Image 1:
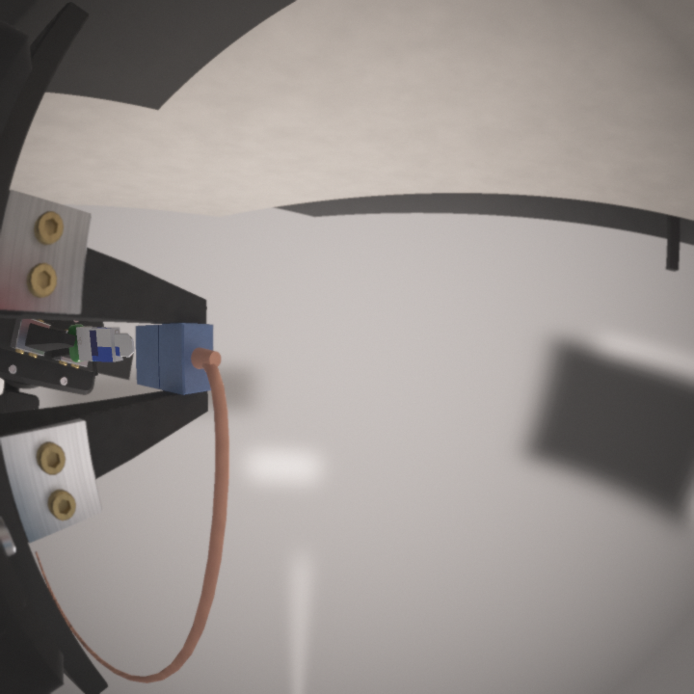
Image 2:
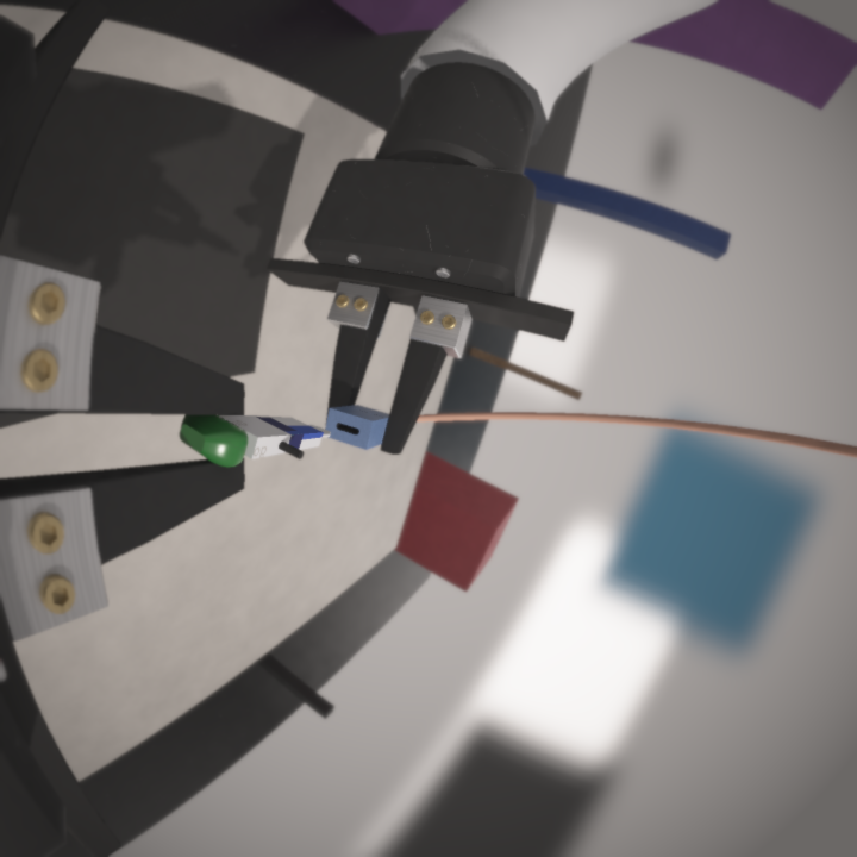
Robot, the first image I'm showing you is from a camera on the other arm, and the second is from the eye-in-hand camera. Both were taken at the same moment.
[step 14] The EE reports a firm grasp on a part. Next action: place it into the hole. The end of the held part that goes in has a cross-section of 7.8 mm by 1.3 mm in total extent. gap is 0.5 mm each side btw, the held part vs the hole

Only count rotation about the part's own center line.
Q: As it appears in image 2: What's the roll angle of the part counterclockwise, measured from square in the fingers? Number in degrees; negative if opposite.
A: -21
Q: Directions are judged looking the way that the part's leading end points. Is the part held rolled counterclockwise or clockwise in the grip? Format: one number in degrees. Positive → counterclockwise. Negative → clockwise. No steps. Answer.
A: -21
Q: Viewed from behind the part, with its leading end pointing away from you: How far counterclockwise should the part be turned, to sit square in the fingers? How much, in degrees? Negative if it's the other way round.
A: 21
